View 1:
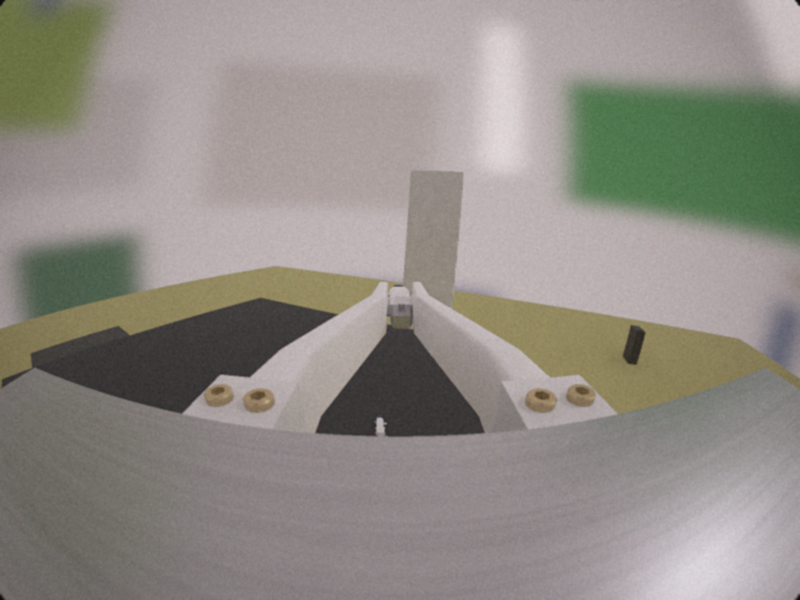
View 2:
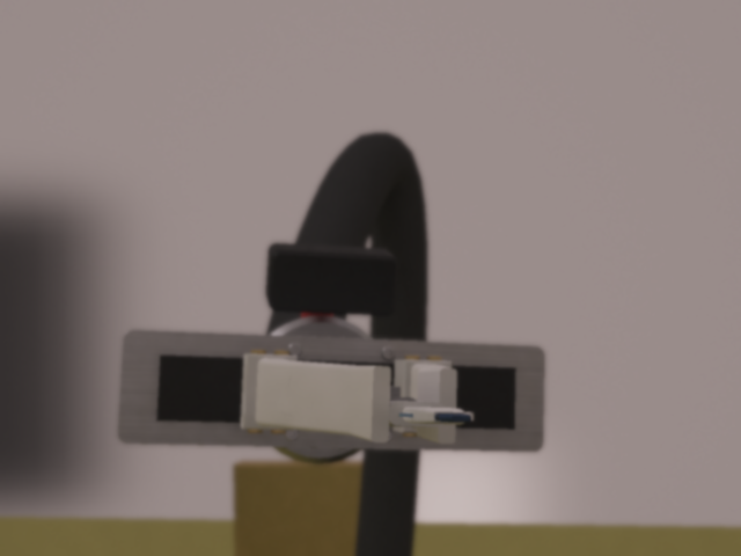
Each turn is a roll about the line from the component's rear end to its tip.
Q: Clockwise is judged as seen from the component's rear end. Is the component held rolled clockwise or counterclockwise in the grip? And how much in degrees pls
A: 0.0 degrees
